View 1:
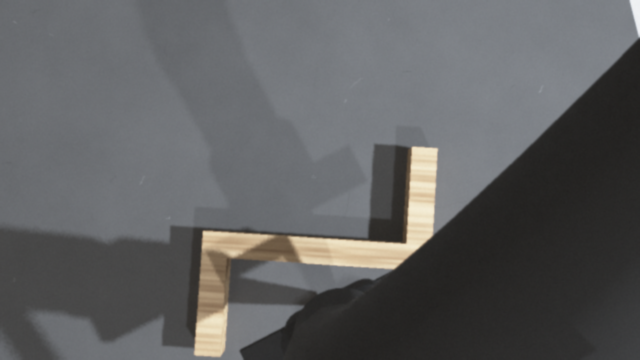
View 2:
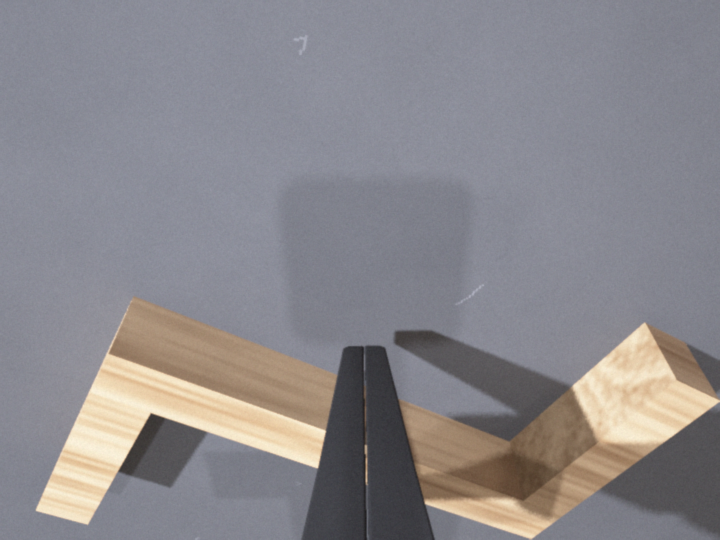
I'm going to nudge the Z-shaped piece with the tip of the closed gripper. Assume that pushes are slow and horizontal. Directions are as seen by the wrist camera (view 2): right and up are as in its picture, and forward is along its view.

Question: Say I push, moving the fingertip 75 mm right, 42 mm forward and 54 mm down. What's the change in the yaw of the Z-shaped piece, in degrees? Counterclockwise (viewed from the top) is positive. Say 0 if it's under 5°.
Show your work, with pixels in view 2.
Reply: The push goes from (364, 351) to (599, 503).
In view 2, it goes mostly right.
The center of mass is at (351, 428). Projected to the push's height, it's at (350, 438).
The push's line passes above the center of mass.
Pushing right, above the center of mass, turns it clockwise.
Answer: -8
